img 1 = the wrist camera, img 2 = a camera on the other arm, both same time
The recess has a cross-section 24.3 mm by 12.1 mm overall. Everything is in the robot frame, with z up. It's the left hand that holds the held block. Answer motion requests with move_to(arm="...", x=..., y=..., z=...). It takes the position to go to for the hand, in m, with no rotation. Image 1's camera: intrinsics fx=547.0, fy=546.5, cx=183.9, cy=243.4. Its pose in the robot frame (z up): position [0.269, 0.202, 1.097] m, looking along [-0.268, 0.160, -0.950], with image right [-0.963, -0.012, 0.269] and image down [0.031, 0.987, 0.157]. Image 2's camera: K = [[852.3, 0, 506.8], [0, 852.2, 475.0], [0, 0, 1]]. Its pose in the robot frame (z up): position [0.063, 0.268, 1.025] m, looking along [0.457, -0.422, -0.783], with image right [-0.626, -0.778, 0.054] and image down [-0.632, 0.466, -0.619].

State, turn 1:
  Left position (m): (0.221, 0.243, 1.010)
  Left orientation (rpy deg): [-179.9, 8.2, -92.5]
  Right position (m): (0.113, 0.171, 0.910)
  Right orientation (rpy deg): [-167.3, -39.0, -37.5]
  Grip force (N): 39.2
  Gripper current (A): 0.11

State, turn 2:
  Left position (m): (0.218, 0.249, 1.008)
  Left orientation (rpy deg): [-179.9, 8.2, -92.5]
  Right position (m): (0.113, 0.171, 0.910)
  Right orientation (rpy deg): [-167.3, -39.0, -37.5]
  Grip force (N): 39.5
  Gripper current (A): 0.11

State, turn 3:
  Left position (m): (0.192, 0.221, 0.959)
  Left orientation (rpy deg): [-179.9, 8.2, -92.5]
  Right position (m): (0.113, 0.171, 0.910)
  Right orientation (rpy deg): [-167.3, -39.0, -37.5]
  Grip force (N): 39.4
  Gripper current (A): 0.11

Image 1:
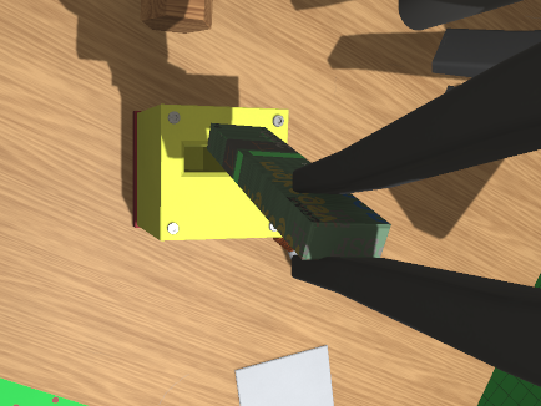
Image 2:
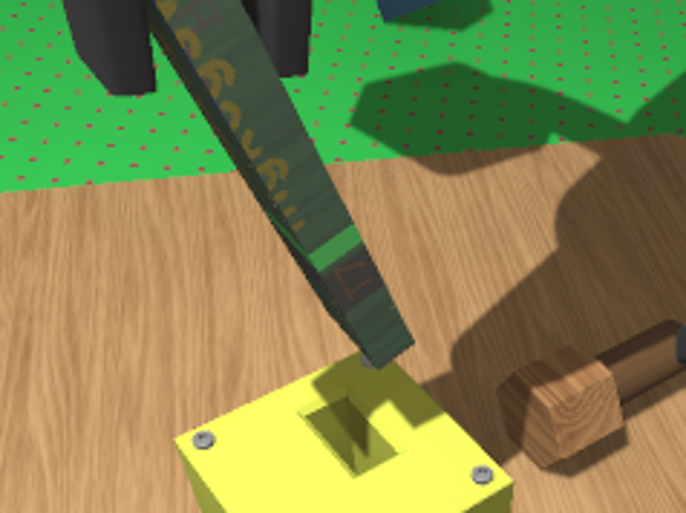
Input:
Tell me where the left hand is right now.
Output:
(0.192, 0.221, 0.959)
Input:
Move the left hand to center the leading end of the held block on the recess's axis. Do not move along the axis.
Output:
move_to(arm="left", x=0.192, y=0.230, z=0.959)
